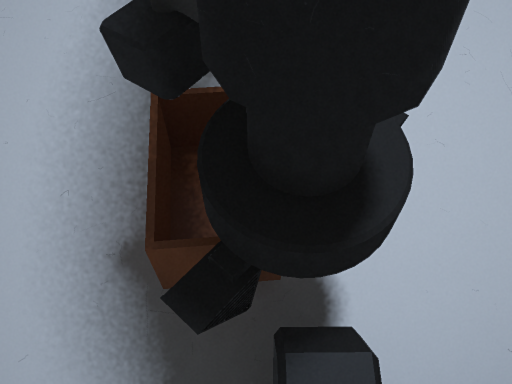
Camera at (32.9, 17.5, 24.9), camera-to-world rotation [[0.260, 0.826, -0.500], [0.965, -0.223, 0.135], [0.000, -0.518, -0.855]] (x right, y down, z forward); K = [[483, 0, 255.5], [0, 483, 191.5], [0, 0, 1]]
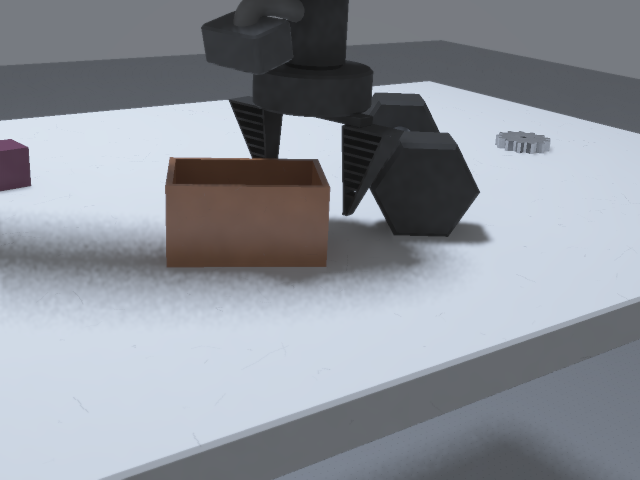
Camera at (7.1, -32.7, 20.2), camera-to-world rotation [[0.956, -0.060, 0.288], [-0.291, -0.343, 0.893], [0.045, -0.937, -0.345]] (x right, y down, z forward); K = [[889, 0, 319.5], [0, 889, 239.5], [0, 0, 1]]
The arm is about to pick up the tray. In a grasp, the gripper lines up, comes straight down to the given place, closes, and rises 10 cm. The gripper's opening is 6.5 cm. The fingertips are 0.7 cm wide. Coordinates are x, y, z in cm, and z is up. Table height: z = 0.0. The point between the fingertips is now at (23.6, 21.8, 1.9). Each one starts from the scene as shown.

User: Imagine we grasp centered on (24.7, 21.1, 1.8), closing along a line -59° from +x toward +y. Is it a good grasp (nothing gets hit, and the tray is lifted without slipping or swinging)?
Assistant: No.

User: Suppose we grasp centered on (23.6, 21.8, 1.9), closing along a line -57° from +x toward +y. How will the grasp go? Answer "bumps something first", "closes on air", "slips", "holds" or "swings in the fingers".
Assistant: slips

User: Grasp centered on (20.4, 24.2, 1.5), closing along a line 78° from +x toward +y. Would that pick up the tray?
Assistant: Yes

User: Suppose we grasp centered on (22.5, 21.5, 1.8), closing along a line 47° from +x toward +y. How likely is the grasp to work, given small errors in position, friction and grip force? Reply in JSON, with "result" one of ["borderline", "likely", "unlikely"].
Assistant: {"result": "likely"}

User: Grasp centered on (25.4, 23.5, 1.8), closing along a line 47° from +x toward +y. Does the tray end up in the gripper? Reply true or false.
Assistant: false

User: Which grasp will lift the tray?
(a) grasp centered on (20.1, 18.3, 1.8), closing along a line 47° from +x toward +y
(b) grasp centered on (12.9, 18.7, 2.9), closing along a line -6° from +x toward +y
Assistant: (b)
